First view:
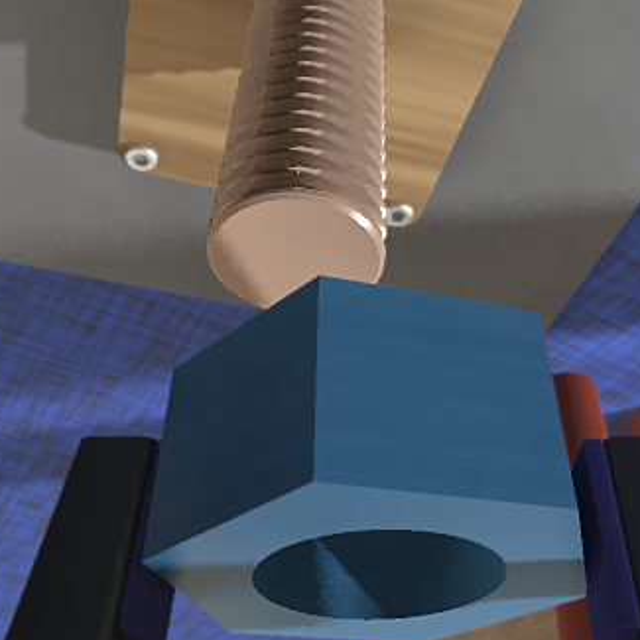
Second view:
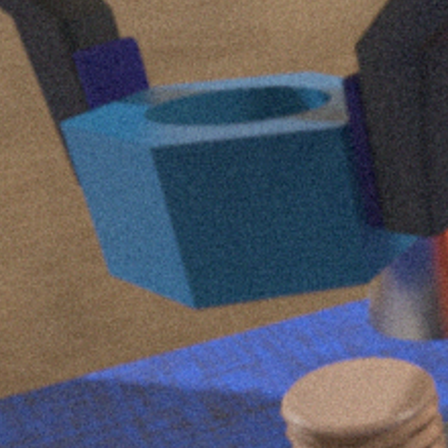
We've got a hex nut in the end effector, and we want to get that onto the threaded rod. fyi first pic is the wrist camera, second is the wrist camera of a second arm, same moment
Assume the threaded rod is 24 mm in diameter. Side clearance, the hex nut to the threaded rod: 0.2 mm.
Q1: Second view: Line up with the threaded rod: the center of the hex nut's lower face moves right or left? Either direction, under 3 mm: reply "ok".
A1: Right

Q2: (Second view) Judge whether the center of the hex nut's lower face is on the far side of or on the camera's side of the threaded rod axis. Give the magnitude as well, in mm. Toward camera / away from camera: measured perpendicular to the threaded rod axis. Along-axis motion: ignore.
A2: Far side, 6.9 mm

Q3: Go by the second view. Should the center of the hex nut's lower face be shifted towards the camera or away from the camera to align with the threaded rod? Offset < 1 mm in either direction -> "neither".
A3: Towards

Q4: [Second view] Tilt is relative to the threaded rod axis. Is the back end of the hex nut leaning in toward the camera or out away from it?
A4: away

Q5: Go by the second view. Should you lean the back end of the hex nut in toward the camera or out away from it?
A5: toward
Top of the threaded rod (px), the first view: (295, 261)
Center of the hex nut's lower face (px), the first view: (374, 394)
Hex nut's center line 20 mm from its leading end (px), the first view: (379, 575)
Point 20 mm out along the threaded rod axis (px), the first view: (283, 391)
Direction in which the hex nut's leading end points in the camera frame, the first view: [-0.03, -0.75, 0.66]
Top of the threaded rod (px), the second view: (358, 390)
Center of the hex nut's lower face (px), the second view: (273, 253)
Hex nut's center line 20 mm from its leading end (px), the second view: (240, 107)
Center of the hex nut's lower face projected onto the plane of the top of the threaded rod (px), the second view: (304, 378)
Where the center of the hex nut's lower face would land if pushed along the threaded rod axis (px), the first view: (375, 261)
